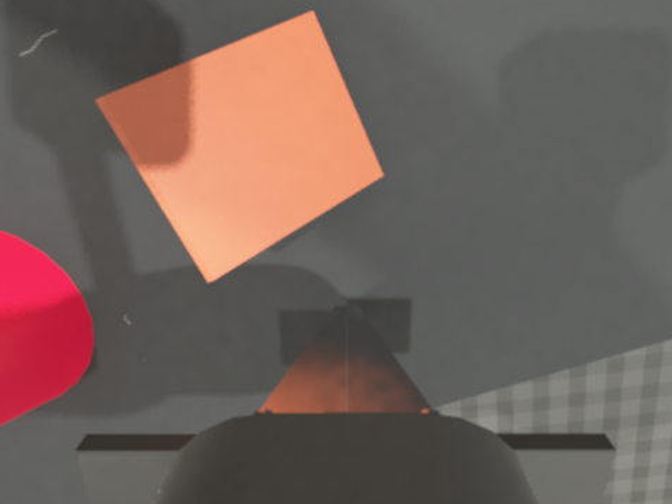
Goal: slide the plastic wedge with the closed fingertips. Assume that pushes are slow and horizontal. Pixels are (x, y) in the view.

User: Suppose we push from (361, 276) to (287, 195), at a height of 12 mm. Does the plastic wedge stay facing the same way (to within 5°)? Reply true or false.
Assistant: true
